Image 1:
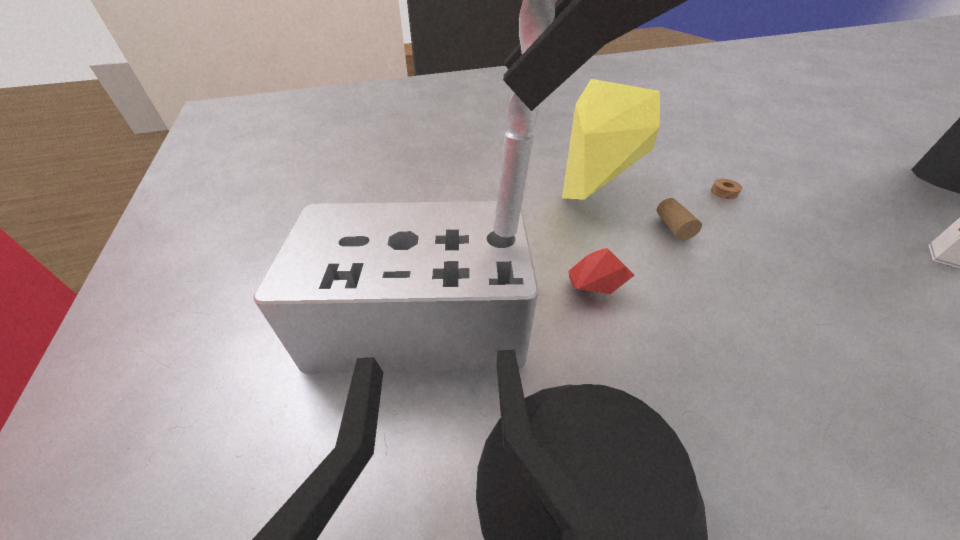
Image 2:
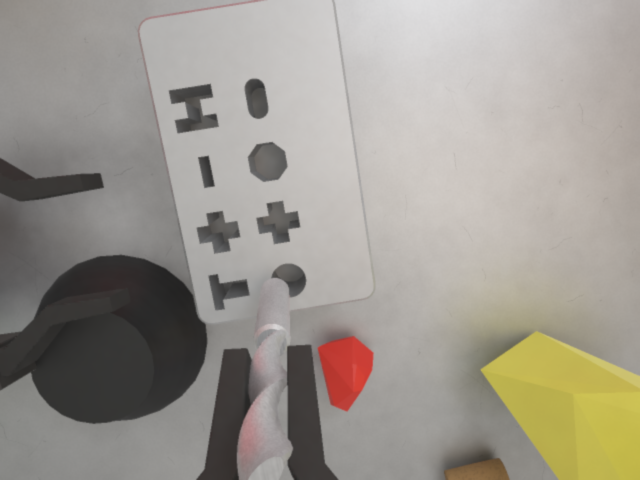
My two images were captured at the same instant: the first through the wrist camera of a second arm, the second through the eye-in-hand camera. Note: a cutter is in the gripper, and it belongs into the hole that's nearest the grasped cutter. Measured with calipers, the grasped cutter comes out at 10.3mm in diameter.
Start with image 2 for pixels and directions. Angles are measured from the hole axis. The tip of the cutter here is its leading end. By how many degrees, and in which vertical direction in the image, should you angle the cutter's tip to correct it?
4° down
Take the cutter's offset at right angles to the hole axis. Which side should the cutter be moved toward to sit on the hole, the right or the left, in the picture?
right
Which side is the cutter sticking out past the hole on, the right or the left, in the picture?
left
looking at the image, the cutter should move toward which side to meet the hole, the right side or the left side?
the right side
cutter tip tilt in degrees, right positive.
-2
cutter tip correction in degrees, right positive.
2
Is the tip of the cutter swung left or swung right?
It's swung left.
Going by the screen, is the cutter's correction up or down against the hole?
The correction is up on the screen.
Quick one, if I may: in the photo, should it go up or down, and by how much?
Up, 1.7 mm
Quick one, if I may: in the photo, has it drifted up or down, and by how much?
Down, 1.7 mm
